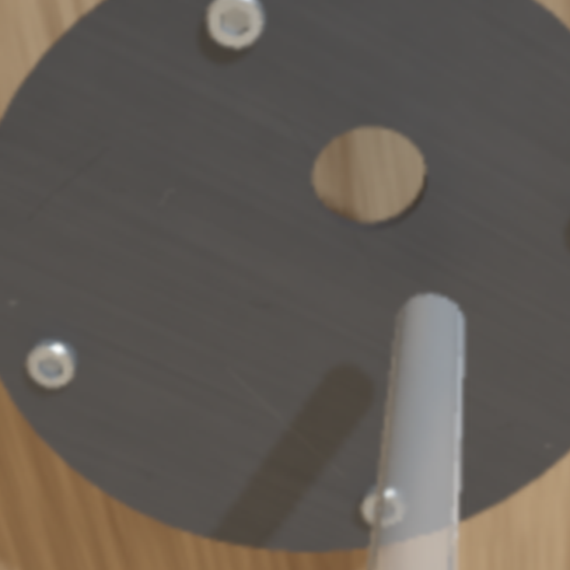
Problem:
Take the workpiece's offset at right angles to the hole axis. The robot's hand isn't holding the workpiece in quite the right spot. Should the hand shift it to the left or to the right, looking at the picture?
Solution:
It should shift it to the left.
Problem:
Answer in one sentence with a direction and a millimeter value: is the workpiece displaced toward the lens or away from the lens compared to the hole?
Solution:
It is displaced 13.4 mm away from the lens.
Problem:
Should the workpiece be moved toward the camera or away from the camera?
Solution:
toward the camera
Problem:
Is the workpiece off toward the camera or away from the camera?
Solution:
away from the camera
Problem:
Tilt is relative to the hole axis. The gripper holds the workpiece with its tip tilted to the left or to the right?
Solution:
The tip is tilted to the right.
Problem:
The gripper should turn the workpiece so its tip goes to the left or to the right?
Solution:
So the tip goes to the left.
